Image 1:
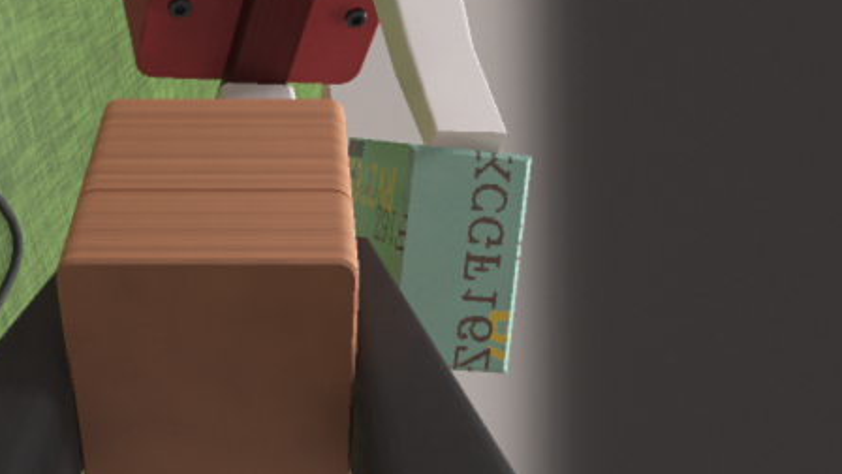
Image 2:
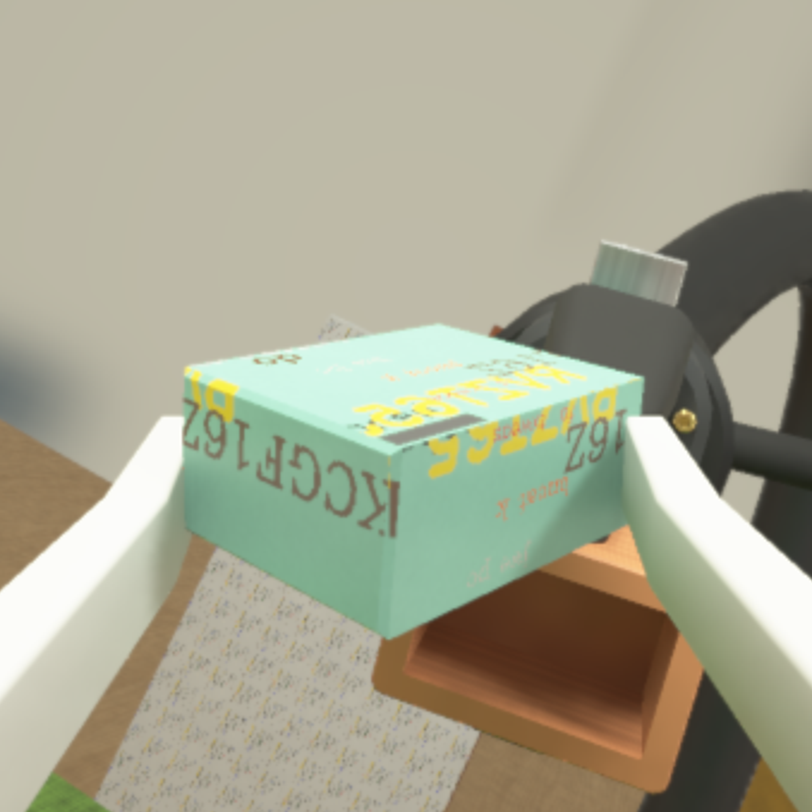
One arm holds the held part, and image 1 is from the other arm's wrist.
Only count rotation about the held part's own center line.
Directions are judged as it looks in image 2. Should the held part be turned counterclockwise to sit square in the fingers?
Yes

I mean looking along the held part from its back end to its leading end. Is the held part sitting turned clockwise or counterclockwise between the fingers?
Clockwise

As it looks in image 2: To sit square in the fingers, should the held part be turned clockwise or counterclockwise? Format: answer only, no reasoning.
Counterclockwise

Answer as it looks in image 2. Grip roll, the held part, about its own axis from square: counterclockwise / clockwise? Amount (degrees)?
6 degrees clockwise
